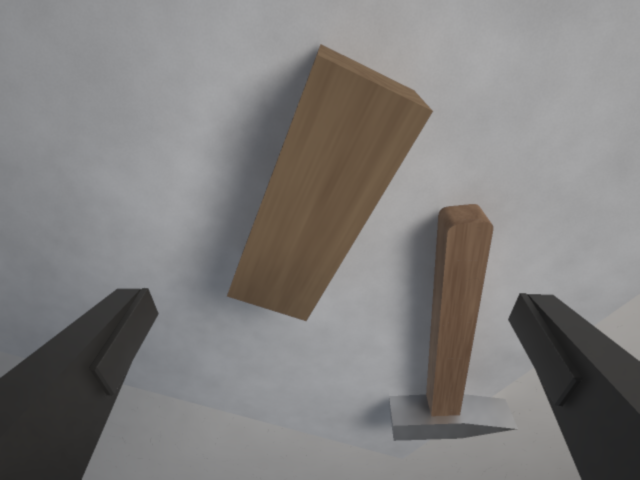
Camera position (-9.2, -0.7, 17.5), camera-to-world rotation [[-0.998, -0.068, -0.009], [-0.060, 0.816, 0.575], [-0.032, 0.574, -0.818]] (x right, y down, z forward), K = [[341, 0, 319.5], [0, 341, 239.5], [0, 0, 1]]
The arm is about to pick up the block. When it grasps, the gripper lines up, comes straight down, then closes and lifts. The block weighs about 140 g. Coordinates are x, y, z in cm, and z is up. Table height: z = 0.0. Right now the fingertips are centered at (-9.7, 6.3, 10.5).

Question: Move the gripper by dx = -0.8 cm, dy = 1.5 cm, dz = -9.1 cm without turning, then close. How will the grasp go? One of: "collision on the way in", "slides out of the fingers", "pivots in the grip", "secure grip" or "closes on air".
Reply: secure grip

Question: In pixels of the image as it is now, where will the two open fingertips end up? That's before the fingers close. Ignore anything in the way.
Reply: (247, 198) and (441, 199)
